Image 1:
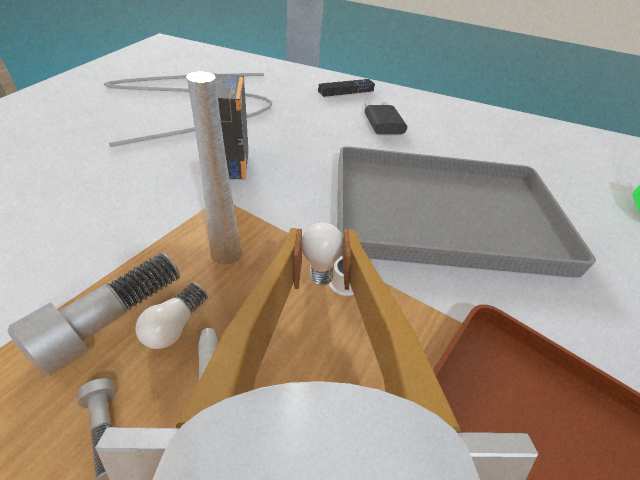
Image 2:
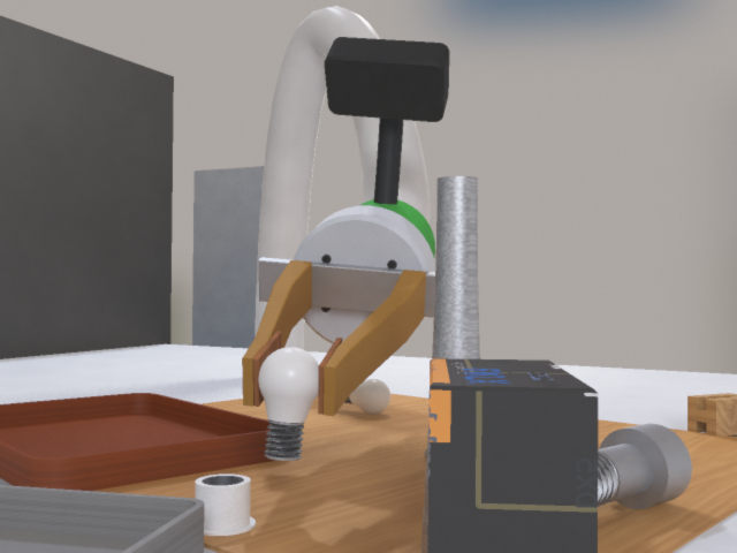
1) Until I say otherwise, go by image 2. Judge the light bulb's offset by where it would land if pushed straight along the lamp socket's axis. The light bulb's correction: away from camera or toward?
Toward the camera.

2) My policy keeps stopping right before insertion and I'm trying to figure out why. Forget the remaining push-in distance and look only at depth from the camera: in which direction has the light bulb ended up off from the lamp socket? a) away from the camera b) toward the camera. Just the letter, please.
a

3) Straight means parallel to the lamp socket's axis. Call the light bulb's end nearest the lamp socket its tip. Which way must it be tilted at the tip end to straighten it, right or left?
right

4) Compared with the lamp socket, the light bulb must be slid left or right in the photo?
Left

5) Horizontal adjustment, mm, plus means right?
-21.4 mm
